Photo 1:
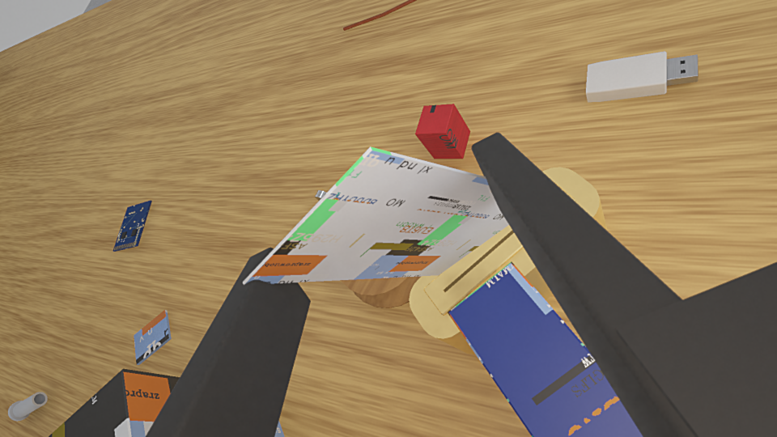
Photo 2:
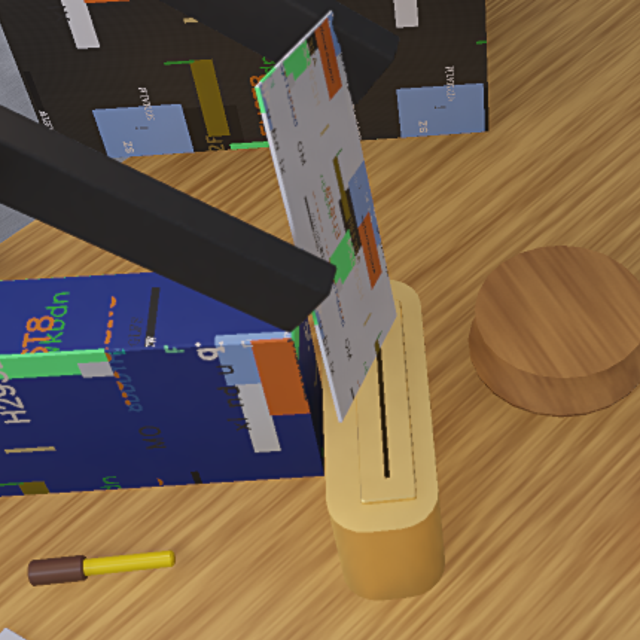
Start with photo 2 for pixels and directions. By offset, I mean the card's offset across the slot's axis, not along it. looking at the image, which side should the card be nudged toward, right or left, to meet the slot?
right
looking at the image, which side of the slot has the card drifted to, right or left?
left
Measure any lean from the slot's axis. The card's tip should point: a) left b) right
a
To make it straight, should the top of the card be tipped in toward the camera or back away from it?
It should be tipped 23 degrees in toward the camera.
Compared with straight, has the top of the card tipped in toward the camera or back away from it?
It has tipped 23 degrees back away from the camera.
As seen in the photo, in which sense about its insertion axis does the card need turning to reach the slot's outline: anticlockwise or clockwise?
anticlockwise
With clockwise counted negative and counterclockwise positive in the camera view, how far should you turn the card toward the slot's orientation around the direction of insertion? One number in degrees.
+15°
